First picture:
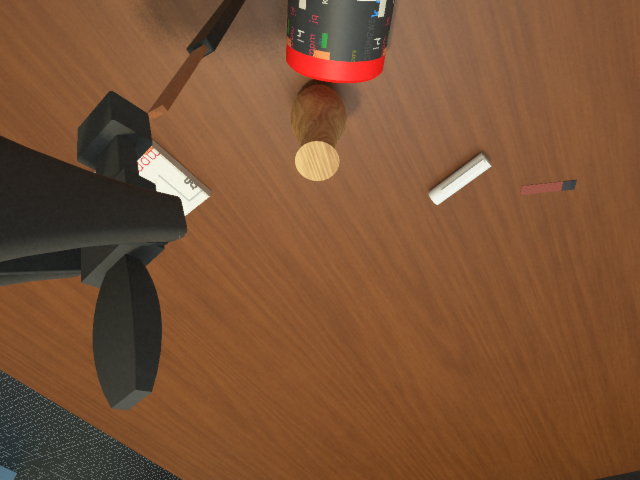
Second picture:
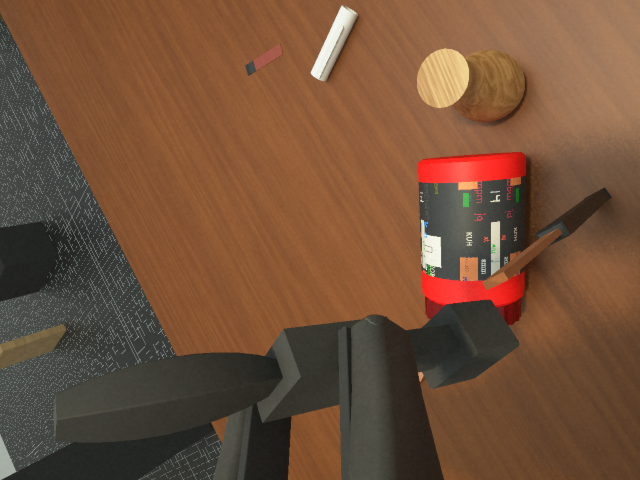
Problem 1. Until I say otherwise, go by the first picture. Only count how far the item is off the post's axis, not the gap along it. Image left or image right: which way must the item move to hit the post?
Image right
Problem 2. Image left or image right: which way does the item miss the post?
Image left
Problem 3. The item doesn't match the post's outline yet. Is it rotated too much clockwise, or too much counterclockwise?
It's rotated too much counterclockwise.
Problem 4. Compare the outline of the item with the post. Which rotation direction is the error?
Counterclockwise
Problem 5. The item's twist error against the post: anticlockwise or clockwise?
The twist error is anticlockwise.
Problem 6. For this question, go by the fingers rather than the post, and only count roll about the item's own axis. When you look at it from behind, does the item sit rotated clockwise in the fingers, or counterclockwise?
counterclockwise
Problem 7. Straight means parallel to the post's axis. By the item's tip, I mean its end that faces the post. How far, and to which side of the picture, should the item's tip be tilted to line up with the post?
18° to the right
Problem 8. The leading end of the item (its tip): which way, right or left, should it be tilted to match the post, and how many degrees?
Right, 18°
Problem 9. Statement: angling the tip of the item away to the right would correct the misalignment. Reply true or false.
true
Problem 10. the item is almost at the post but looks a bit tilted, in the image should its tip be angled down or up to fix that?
its tip should be angled down.
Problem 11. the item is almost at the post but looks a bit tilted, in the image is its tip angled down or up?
its tip is angled up.
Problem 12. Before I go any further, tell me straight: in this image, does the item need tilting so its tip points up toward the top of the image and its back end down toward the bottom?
No
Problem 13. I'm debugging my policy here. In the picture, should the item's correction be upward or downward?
Downward
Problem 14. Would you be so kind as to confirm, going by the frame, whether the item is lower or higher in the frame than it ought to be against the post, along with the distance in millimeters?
Higher, 6.6 mm
